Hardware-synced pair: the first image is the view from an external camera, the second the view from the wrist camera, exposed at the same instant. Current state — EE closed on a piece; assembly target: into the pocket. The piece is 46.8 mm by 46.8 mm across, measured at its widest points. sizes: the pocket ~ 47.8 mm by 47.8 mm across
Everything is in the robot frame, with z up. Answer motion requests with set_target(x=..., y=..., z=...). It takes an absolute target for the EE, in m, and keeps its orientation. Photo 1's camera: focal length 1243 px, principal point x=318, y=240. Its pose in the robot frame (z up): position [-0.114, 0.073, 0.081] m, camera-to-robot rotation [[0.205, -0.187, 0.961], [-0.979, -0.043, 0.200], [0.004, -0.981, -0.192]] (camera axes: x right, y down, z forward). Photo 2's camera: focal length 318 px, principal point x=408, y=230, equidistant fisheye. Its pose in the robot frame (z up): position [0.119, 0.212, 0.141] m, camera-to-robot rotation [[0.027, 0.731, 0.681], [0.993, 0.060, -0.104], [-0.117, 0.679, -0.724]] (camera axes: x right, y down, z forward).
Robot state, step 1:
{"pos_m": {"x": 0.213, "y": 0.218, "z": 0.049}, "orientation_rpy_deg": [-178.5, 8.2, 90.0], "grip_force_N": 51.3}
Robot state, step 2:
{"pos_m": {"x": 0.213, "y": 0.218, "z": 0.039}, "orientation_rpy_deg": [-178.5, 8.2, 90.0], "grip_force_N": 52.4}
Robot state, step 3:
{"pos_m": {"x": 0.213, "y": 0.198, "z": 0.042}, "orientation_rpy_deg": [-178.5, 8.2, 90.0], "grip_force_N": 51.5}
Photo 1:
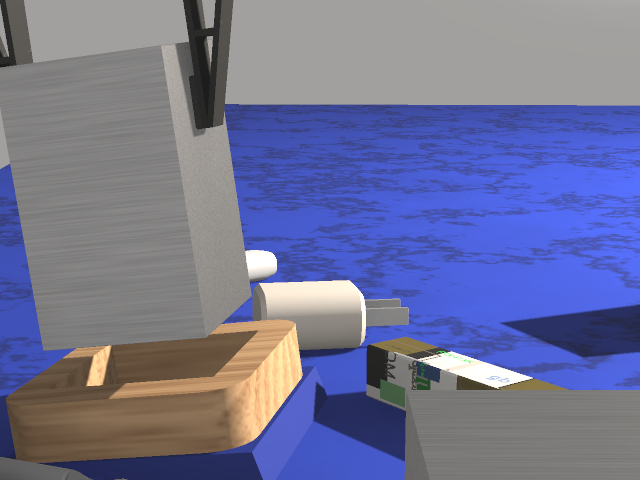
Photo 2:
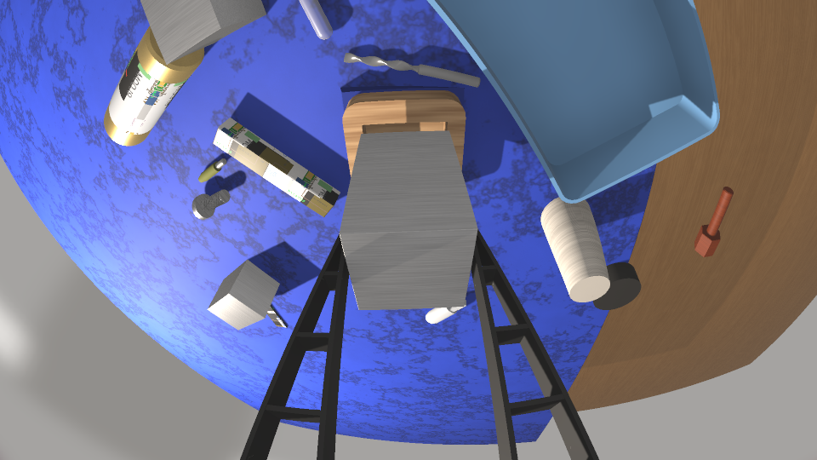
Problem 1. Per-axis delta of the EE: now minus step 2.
{"x": 0.000, "y": -0.020, "z": 0.003}
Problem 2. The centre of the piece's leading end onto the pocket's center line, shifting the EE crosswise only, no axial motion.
set_target(x=0.213, y=0.198, z=0.042)
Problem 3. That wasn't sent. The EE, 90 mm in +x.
set_target(x=0.303, y=0.198, z=0.042)
